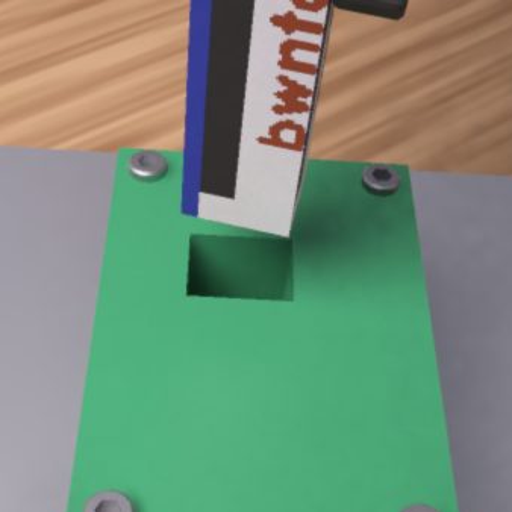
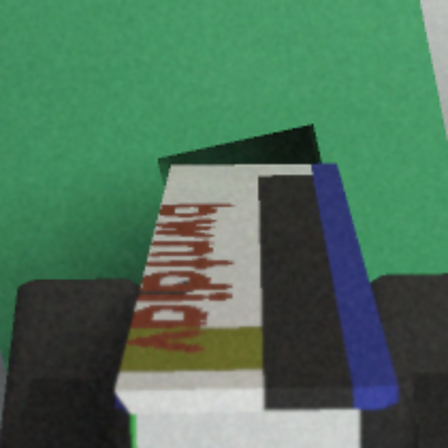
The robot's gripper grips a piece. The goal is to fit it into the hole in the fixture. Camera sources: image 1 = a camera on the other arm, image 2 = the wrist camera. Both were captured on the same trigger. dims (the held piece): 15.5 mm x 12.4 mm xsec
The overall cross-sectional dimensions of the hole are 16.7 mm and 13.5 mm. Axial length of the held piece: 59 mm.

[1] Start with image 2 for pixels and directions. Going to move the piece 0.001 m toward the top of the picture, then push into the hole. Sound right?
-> No. That move goes the wrong way. Roll the piece 11.9° anticlockwise, as seen from its tail end. Shift the piece 0.001 m toward the bottom of the picture. Then push it straight in.
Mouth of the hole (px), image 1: (240, 266)
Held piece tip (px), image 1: (243, 201)
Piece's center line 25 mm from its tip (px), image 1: (260, 50)
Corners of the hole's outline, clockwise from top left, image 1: (189, 233), (292, 239), (294, 301), (185, 295)
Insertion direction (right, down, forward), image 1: [-0.07, 0.61, 0.79]
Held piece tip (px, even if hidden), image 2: (254, 225)
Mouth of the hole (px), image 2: (249, 202)
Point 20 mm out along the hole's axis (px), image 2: (252, 253)
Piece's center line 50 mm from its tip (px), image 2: (257, 437)
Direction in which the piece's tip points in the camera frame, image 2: [-0.04, -0.22, 0.98]
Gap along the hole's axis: 0.015 m
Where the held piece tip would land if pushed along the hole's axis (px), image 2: (252, 191)
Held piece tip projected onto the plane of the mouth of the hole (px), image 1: (237, 271)

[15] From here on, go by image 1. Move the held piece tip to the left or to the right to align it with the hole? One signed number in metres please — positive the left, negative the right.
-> 0.000

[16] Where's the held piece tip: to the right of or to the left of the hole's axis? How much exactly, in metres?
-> 0.000 m
